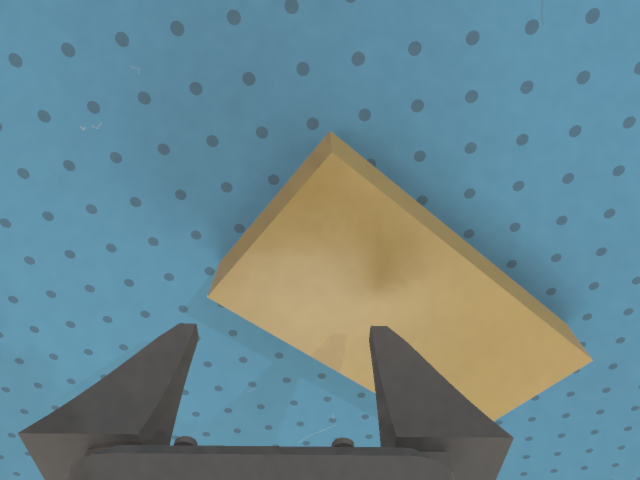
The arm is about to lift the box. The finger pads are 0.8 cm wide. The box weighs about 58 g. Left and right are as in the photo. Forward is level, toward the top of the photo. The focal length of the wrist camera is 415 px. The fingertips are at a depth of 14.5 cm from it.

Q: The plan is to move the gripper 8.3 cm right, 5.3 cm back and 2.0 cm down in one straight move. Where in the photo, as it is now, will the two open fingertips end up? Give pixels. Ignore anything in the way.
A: [407, 385] and [538, 386]

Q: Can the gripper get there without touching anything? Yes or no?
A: No
